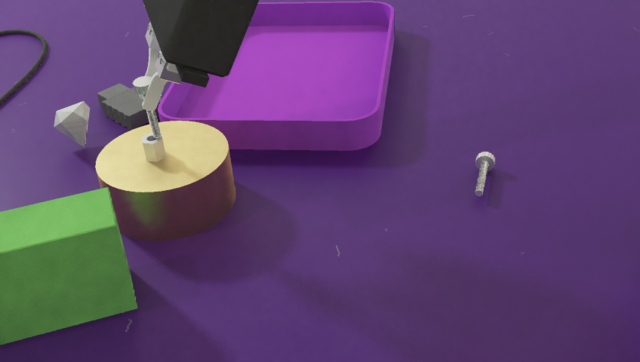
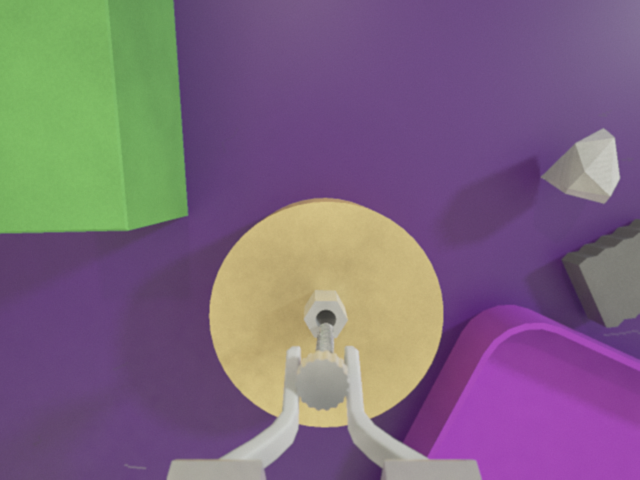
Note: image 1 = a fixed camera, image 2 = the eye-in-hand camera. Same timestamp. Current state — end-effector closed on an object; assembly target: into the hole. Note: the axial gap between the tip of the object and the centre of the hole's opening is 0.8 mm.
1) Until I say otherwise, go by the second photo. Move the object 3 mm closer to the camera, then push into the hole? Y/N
No. Swing the object's tail end 3 deg right and 3 deg farther from the camera, pivoting on its tip. Then make that move, and slide it straight in.
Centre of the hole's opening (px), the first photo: [152, 138]
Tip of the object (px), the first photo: [157, 135]
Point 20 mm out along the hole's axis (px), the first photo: [145, 108]
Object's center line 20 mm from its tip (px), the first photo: [149, 107]
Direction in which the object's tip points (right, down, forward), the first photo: [0.09, 0.79, 0.61]
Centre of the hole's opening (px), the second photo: [325, 319]
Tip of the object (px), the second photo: [326, 330]
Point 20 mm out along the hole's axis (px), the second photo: [328, 344]
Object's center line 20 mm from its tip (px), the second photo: [324, 354]
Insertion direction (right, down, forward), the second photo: [-0.01, -0.15, 0.99]
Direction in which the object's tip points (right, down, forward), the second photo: [0.05, -0.10, 0.99]
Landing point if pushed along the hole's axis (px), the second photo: [325, 329]
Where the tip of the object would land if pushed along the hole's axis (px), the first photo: [157, 137]
